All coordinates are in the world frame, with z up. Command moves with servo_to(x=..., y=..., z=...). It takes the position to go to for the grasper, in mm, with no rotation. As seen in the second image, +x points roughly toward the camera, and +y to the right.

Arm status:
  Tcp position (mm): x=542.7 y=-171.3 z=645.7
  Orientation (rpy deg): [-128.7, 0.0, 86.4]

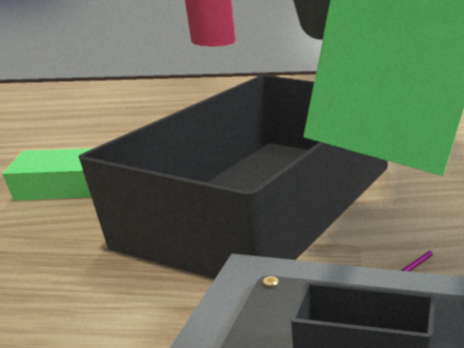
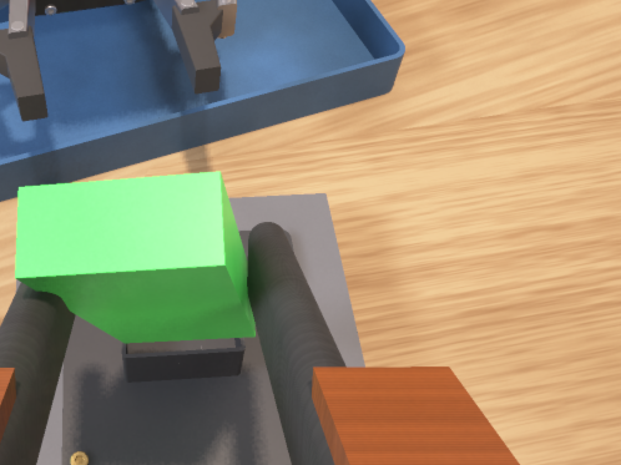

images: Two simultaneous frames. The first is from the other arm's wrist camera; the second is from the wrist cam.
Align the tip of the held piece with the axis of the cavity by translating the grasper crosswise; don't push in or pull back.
servo_to(x=528.8, y=-171.3, z=645.7)
